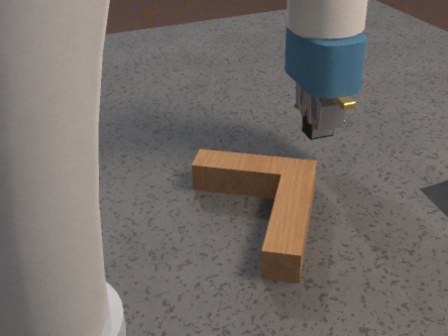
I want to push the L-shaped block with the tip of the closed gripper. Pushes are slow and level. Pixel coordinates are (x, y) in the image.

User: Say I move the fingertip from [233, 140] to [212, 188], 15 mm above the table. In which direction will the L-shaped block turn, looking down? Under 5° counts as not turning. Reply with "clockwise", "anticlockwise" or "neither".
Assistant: anticlockwise
